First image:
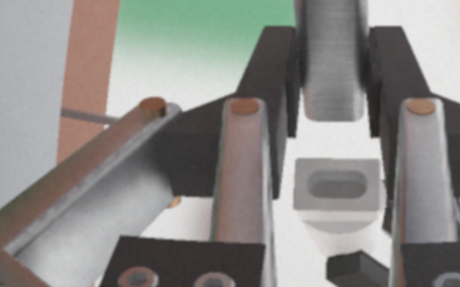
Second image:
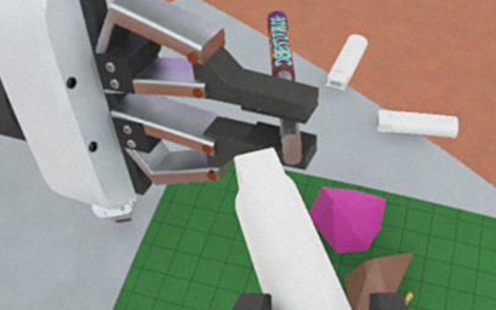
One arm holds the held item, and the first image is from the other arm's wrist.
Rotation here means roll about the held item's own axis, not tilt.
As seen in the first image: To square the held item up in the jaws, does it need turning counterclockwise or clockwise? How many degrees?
0.4° counterclockwise
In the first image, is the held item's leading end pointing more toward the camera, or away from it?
Toward
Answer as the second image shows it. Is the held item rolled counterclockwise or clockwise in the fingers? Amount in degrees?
0.4° counterclockwise
